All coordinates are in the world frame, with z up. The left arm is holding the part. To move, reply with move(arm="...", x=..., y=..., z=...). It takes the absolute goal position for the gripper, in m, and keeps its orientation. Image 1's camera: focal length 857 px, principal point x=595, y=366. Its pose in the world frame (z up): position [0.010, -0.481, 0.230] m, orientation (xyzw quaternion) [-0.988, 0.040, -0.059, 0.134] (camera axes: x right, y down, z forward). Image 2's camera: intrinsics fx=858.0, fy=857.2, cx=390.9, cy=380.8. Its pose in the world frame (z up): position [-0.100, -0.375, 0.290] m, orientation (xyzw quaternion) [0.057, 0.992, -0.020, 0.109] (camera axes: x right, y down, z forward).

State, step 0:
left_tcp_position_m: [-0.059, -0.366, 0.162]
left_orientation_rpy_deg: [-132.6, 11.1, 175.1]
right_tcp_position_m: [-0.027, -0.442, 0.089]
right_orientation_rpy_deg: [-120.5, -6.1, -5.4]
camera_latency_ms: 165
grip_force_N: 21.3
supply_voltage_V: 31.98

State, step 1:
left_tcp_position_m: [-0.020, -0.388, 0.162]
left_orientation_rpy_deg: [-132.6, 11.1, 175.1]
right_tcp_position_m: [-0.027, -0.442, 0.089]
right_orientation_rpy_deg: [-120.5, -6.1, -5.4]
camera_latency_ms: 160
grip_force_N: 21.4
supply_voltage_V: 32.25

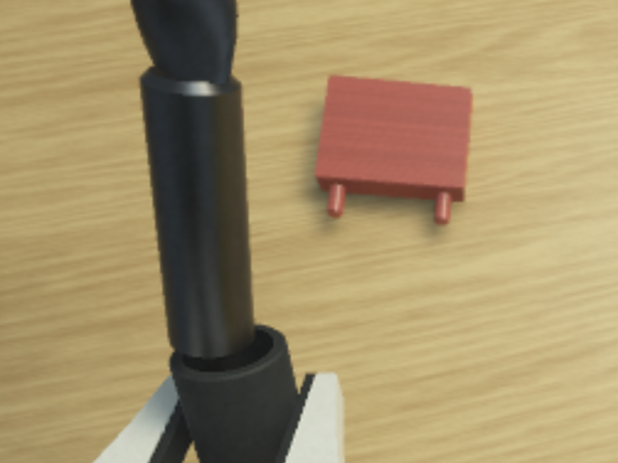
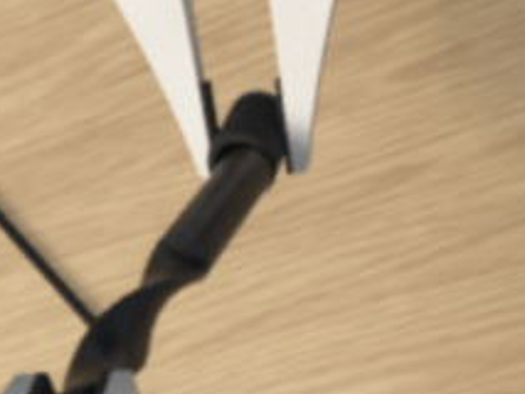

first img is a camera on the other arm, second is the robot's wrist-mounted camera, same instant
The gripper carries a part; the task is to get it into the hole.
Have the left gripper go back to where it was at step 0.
move(arm="left", x=-0.059, y=-0.366, z=0.162)
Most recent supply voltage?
32.25 V
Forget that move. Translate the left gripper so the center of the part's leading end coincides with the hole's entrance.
move(arm="left", x=-0.018, y=-0.389, z=0.162)
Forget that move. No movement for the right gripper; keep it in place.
move(arm="right", x=-0.027, y=-0.442, z=0.089)
